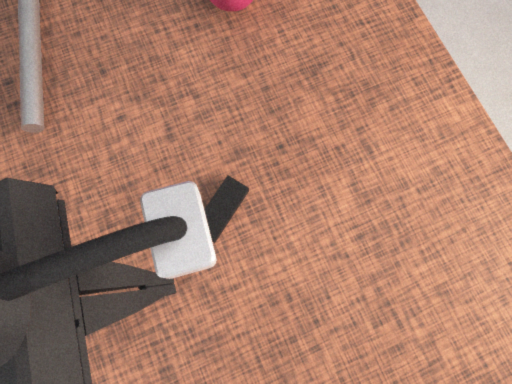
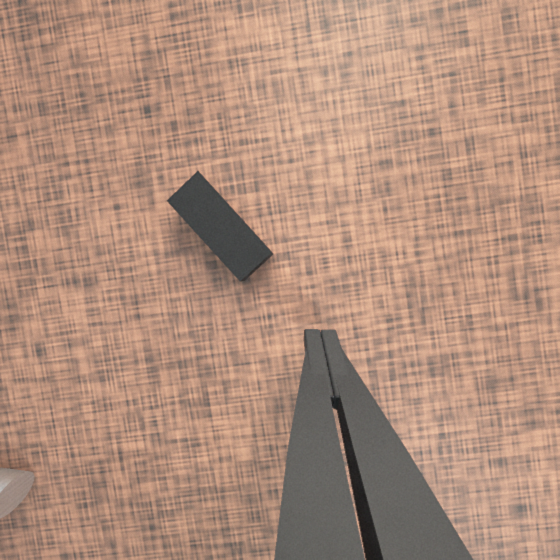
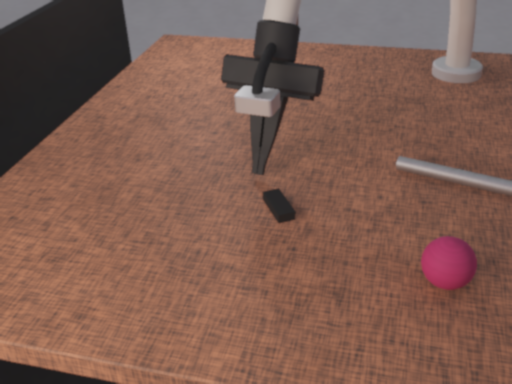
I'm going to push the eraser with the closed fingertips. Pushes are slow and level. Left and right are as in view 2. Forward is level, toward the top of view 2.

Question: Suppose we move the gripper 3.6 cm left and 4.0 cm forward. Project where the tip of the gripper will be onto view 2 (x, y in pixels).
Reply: (254, 262)

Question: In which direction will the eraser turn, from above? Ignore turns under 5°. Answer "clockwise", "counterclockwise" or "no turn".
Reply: no turn

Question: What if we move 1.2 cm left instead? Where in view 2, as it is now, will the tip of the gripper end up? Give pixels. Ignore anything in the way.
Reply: (297, 334)

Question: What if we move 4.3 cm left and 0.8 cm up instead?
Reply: (238, 338)
